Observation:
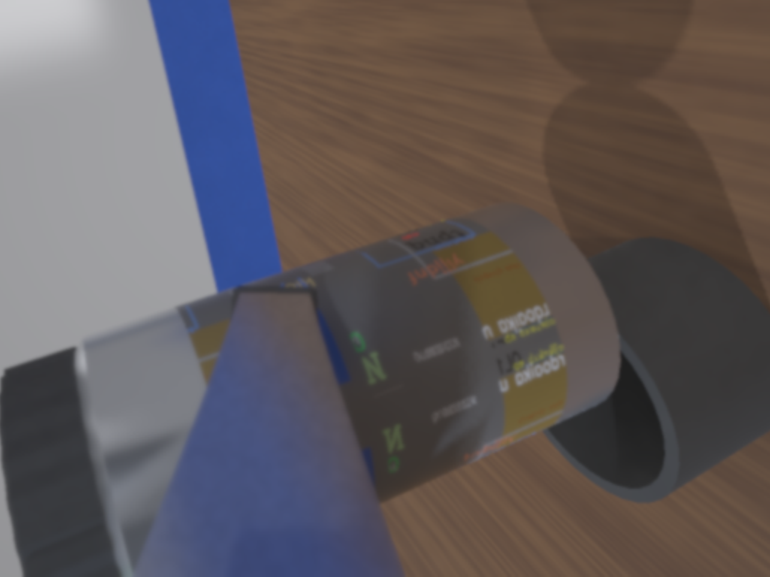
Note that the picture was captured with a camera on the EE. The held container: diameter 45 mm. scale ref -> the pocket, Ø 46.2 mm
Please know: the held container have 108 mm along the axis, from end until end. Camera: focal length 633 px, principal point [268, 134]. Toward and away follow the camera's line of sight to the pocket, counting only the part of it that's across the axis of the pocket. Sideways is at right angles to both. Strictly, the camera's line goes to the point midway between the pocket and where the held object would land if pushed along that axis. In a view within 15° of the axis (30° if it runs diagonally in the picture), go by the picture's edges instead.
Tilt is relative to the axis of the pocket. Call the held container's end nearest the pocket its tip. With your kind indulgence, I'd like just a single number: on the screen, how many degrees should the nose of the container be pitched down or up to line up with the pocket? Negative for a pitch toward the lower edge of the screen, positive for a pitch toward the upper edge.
+3°
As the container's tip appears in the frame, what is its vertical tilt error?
Tip tilted down
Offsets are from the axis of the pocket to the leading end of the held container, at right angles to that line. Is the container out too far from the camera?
No
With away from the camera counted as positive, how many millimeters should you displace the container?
25 mm
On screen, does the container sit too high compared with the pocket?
Yes
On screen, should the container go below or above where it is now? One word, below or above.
below
